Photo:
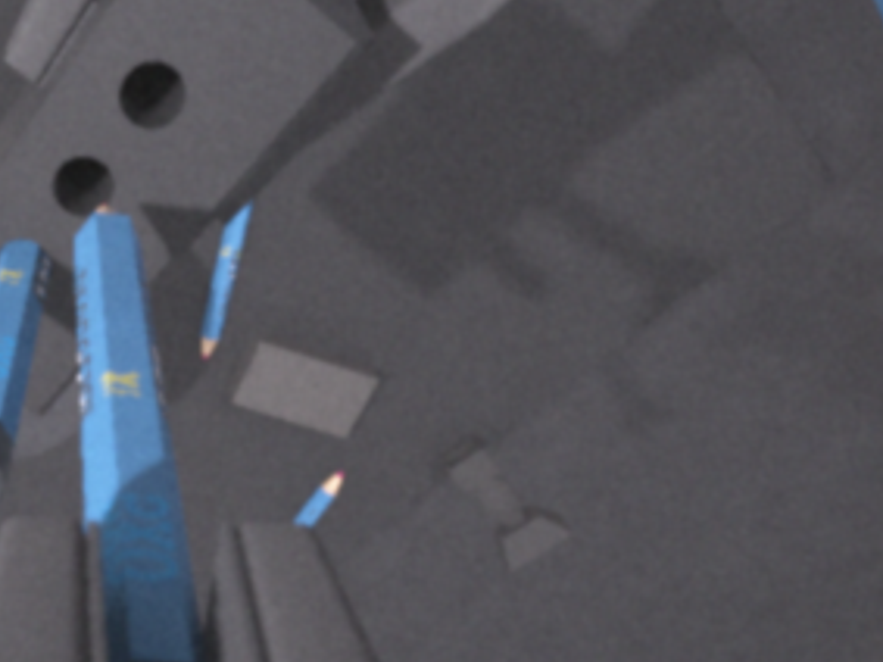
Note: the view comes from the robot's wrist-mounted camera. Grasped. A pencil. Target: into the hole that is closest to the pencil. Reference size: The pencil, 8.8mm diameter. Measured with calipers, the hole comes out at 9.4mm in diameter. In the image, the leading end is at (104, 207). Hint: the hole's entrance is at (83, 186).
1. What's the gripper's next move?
Swing the pencil's rear end 5° to the left, pivoting on its leading end. Shift the pencil 3.4 mm to the left and 1.2 mm further from the camera. Then slide it straight in.

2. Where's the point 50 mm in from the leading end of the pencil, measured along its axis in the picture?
(123, 401)

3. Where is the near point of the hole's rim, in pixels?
(87, 155)

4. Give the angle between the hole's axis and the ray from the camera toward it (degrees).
22°

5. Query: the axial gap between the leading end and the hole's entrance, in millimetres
9.5 mm

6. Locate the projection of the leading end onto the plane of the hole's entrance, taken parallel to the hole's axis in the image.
(107, 182)

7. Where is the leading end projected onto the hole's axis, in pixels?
(78, 212)
